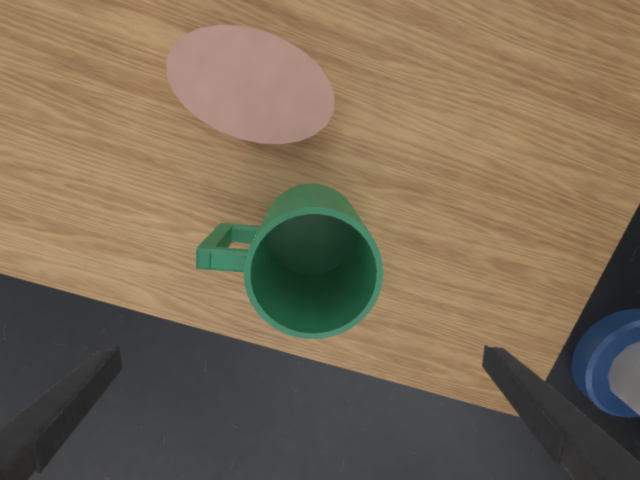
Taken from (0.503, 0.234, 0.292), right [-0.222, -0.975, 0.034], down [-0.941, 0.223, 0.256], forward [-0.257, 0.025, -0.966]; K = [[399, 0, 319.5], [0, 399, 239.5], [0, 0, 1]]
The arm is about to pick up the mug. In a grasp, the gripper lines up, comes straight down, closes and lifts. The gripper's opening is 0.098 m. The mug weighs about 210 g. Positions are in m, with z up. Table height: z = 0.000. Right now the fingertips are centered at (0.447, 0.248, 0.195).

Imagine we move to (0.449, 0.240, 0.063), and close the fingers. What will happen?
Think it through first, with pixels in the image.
Open fingertips: (232, 228) and (399, 229)
Their height above the table: 0.063 m
Way in: clear.
The fingers overlap it by 0.035 m from their tips.
Width at the pads: 0.065 m
Once gripped, the pads press on it about 20° from head-on.
Weight: about 210 g
Center of mass: (302, 246), 0.018 m horizontally from the middle of where it's gripped
The pads can hold that.
Answer: It's held firmly, and lifts cleanly.

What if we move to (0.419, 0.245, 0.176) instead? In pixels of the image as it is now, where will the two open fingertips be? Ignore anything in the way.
(184, 397) and (476, 394)

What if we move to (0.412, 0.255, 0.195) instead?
(139, 466) and (473, 461)

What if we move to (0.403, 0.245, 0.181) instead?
(194, 447) and (488, 443)

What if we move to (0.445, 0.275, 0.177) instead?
(61, 349) and (373, 347)

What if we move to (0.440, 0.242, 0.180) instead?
(169, 346) and (483, 344)

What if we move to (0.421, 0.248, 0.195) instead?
(152, 435) and (493, 430)
